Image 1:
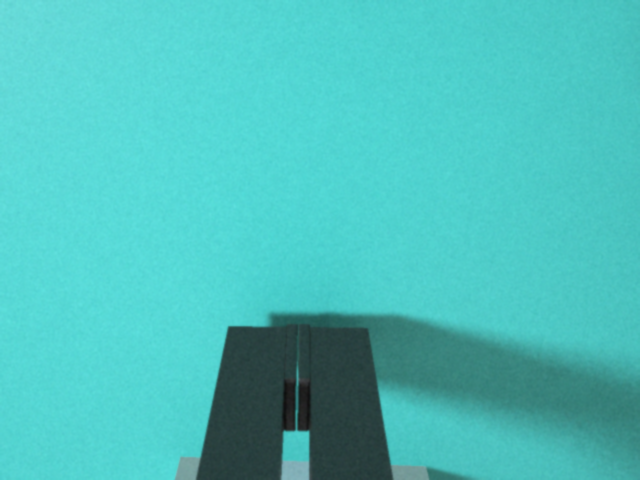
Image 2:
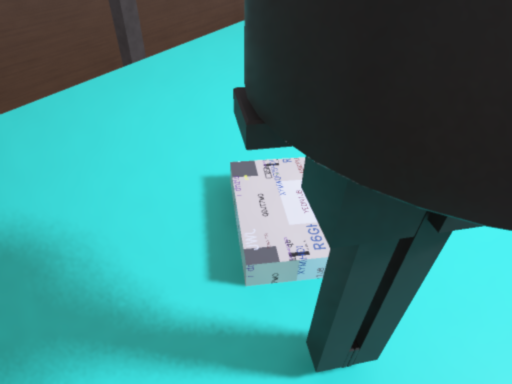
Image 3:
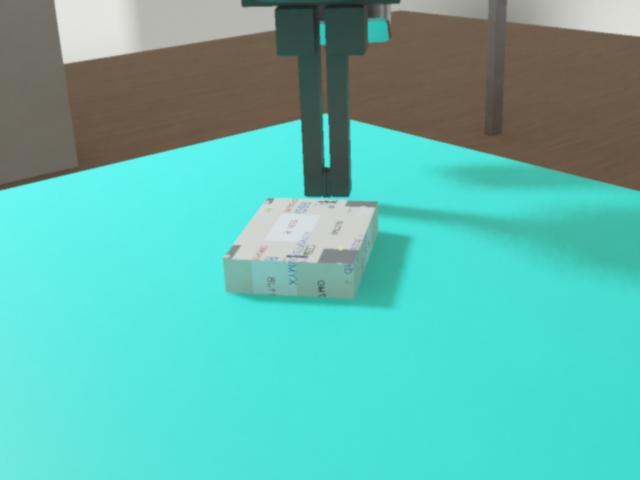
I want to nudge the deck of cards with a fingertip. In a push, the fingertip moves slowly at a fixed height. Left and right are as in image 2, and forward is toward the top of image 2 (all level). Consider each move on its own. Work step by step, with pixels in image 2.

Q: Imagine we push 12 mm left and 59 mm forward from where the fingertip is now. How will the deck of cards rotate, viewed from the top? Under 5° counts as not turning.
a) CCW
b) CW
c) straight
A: Center of mass: (287, 211)
Path: (340, 352) to (299, 246)
The line of the push goes through the center of mass.
That leaves almost no lever to turn it.
Answer: c

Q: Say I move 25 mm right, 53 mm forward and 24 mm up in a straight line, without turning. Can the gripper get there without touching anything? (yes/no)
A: Path of the gripper's tip: (340, 352) to (379, 224)
Height above the table: 6 mm to 30 mm
Nothing is in the way.
Answer: yes
